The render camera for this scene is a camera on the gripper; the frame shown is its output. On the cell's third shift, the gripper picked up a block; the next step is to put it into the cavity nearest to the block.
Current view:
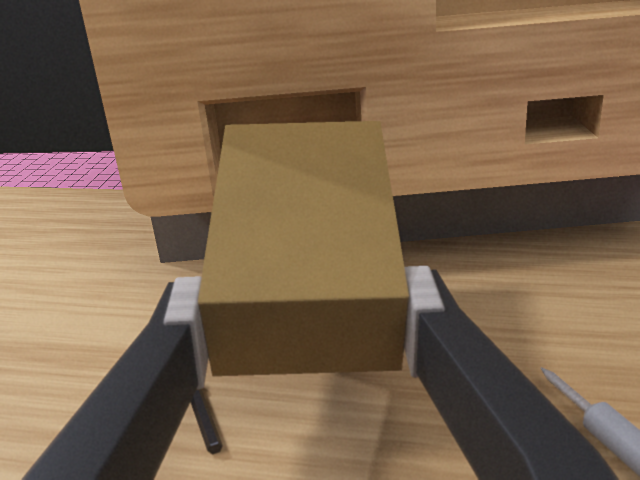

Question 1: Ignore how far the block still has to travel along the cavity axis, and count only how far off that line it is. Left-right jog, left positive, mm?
5.9 mm

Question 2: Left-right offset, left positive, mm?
-5.9 mm

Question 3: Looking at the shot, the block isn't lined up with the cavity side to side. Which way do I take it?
Left

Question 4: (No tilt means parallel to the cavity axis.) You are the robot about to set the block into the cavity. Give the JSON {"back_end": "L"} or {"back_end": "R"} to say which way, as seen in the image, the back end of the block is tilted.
{"back_end": "L"}

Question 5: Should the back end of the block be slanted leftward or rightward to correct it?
It should be slanted rightward.

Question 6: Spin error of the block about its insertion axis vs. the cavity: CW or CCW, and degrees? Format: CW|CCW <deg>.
CW 3

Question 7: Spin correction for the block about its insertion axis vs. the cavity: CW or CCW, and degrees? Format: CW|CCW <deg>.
CCW 3

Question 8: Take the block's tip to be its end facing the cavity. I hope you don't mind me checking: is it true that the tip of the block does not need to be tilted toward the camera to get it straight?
Yes

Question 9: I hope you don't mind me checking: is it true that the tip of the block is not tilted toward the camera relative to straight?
No
